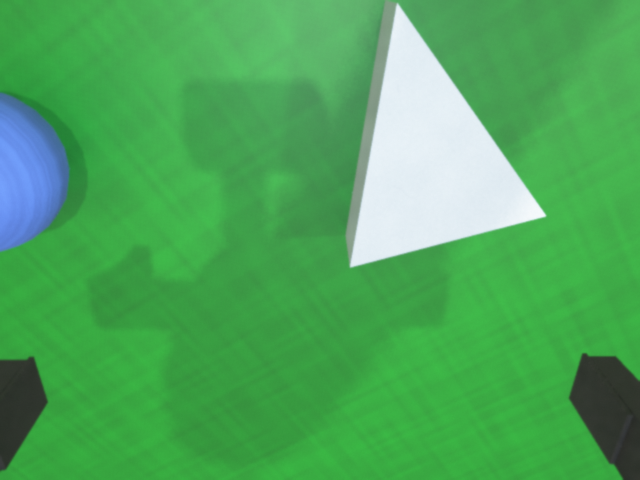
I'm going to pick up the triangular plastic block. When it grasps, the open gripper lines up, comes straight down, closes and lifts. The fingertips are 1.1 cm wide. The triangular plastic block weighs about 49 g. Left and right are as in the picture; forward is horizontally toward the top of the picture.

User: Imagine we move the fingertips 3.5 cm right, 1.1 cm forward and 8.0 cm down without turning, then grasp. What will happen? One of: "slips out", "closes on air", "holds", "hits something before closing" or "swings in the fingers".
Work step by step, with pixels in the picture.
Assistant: Open fingertips: [270, 170] and [576, 171]
Their height above the table: 1.8 cm
Way in: clear.
The fingers overlap it by 0.6 cm from their tips.
Width at the pads: 4.8 cm
Once gripped, the pads press on it about 25° from head-on.
Weight: about 49 g
Center of mass: [424, 161], 0.4 cm horizontally from the middle of where it's gripped
The pads can hold that.
Answer: holds
